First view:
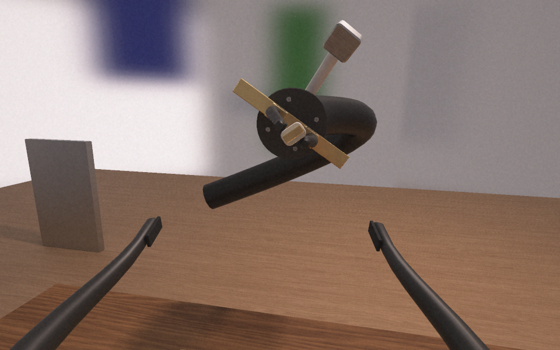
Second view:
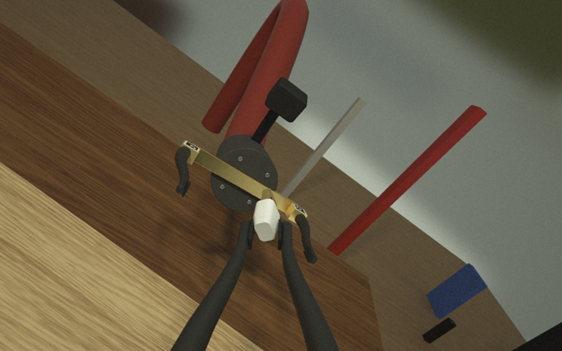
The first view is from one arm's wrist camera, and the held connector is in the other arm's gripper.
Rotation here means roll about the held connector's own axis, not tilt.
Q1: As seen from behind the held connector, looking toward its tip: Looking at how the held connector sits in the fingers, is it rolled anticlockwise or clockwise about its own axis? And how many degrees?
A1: 20° anticlockwise
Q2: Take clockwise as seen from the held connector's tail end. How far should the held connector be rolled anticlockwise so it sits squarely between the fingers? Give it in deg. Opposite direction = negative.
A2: -20
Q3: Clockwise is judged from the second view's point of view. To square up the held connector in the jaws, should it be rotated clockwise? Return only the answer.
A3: Yes
